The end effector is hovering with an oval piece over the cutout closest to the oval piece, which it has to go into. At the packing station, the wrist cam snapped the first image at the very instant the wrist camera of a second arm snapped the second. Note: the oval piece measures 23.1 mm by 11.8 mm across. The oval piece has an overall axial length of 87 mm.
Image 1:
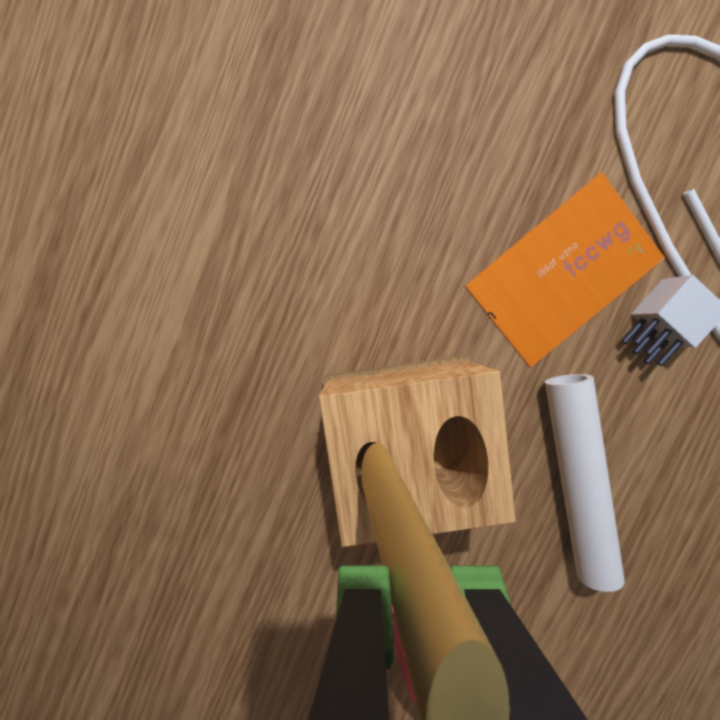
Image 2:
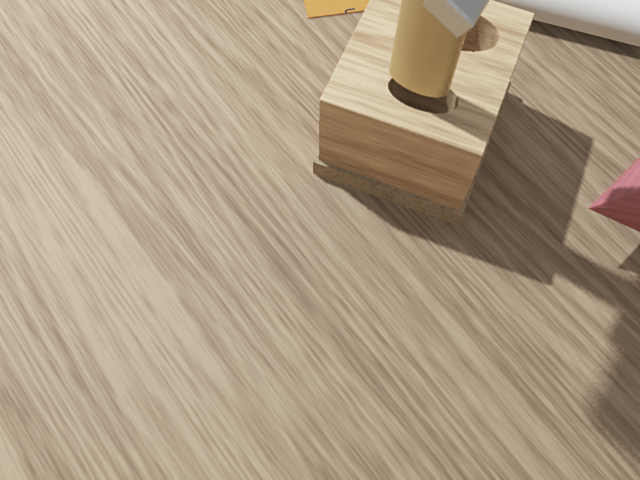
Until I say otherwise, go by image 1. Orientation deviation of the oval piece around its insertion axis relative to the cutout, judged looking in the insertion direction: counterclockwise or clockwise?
clockwise

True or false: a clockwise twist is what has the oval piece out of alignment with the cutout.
True

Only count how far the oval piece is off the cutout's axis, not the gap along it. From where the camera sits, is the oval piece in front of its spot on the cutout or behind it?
in front

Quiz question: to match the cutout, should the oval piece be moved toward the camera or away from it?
Away from it

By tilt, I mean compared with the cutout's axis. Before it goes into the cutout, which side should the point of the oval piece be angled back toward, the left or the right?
It should be angled back toward the right.

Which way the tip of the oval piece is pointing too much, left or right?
It points too much to the left.

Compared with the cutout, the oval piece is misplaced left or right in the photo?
Right
